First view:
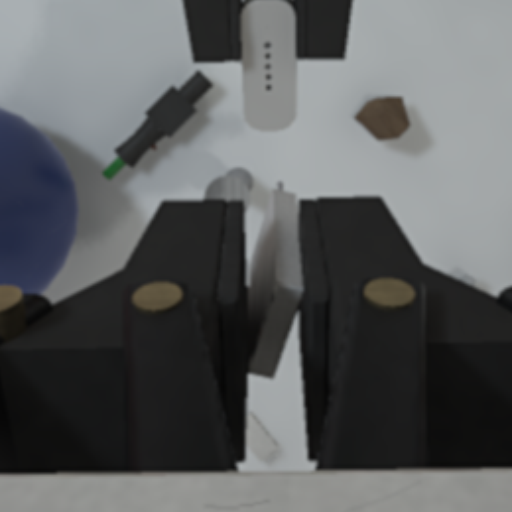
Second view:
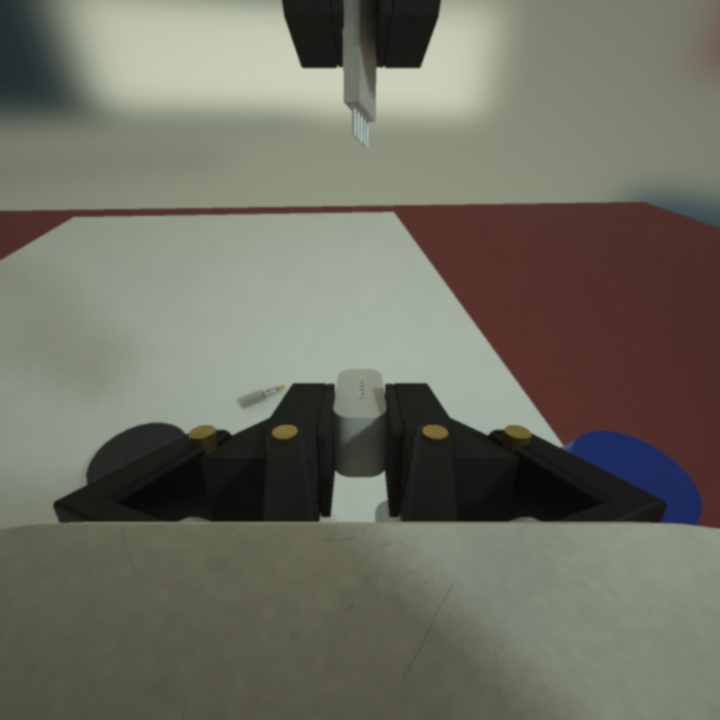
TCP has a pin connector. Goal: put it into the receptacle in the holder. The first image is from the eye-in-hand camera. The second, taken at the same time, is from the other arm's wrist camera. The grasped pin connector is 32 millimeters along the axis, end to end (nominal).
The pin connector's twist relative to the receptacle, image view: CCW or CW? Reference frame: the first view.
CW
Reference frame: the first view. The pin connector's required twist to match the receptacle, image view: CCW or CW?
CCW
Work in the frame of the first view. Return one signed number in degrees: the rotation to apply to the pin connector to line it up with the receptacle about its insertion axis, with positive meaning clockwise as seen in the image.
-17
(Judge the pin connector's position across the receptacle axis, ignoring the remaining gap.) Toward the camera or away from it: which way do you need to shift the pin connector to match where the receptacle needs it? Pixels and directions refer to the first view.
Toward
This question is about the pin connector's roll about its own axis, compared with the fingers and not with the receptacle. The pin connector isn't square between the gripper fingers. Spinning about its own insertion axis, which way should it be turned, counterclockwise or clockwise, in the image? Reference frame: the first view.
counterclockwise
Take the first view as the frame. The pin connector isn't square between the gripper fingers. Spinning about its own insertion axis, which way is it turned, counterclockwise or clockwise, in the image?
clockwise
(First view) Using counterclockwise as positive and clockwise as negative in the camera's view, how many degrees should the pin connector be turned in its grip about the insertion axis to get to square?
+17°
